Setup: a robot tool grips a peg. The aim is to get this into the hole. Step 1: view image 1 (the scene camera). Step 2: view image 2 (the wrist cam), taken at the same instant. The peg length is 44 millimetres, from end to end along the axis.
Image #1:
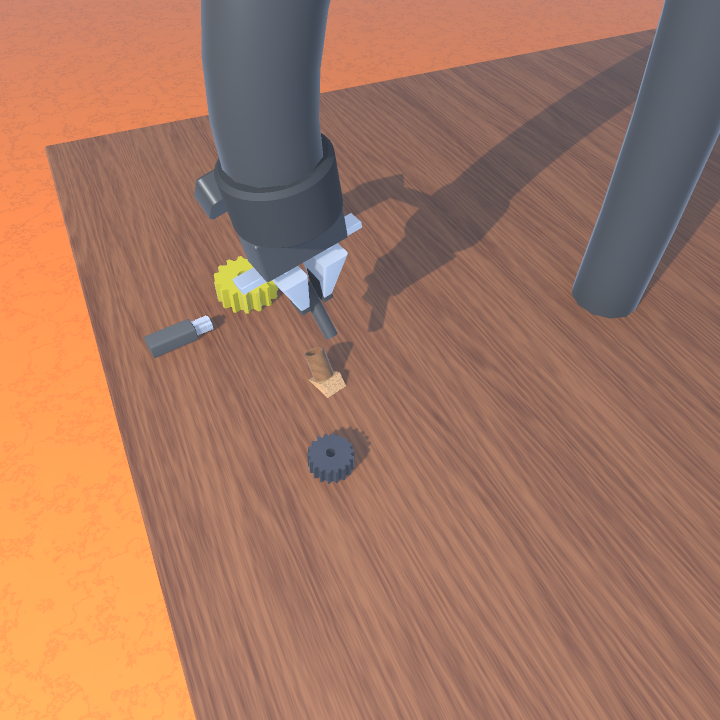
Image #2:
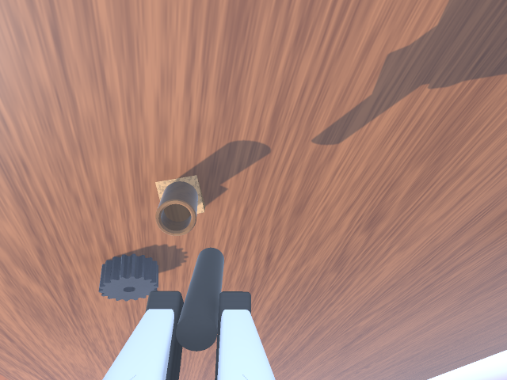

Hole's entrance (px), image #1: (314, 351)
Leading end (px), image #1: (331, 335)
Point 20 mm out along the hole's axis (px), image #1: (305, 328)
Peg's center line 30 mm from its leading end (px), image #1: (312, 301)
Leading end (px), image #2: (210, 260)
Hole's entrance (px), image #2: (176, 218)
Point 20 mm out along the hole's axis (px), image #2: (170, 243)
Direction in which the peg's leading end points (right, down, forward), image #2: [-0.05, -0.19, 0.98]
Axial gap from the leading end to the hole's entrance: 9.9 mm
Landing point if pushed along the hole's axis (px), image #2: (210, 247)
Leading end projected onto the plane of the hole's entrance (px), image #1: (336, 347)
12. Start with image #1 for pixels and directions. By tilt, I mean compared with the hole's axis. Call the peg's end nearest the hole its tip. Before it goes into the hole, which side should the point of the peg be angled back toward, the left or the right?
It should be angled back toward the left.
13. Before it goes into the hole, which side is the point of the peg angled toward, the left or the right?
It's angled toward the right.
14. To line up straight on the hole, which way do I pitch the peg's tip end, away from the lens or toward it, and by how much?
Away from the lens, 7°
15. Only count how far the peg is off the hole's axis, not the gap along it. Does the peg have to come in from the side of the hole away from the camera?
No
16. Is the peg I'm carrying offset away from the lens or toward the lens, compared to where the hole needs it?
It's offset toward the lens.
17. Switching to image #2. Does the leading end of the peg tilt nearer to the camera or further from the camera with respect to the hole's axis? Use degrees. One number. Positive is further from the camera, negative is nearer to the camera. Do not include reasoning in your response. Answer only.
8
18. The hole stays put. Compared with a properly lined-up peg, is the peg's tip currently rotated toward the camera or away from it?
The tip is rotated 8° away from the camera.
